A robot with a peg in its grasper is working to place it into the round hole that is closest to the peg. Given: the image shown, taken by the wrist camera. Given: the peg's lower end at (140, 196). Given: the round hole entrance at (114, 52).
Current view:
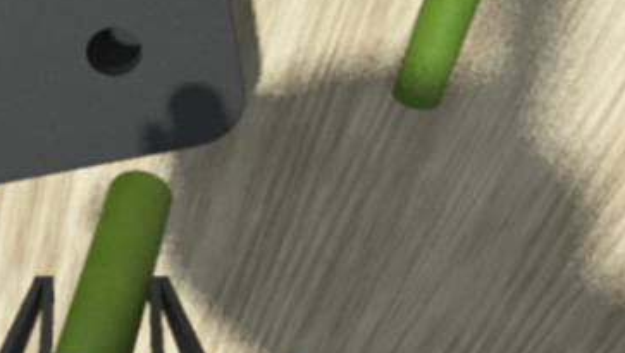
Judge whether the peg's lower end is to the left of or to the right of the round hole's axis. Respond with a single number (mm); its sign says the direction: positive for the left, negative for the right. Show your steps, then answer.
Tip at (140, 196), round hole at (114, 52)
Gap along the axis ≈ 43.1 mm
Pushed straight in, it lands at (133, 57)
Its miss has a component of 19.8 px to the right
Scale that way ≈ 5.08 px/mm
Offset = 19.8 / 5.08 = 3.9 mm
Final answer: -3.9
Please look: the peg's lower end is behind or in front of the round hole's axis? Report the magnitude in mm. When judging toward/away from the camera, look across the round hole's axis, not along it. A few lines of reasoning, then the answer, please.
Tip at (140, 196), round hole at (114, 52)
Gap along the axis ≈ 43.1 mm
Pushed straight in, it lands at (133, 57)
Its miss has a component of 6.1 px away from the viewer
Scale that way ≈ 4.44 px/mm
Offset = 6.1 / 4.44 = 1.4 mm
Final answer: Behind, 1.4 mm
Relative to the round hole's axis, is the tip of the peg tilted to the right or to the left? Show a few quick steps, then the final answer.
Tip at (140, 196)
30 mm back along its center line: (102, 326)
If it were straight, that would be at (146, 329)
The difference has a component of 44.1 px to the left
At about 6.99 px/mm, that's 44.1 / 6.99 = 6.3 mm
Its rear end leans asin(6.3 / 30) = 12° that way, so its tip points to the right
Final answer: Right
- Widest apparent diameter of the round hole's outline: 56 px
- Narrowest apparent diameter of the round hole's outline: 49 px
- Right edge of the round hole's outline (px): (142, 51)
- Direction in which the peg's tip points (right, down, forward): [0.21, -0.67, 0.71]
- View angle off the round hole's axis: 31°
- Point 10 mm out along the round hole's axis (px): (114, 80)
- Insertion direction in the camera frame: [0.00, -0.69, 0.73]
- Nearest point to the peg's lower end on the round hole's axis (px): (116, 190)
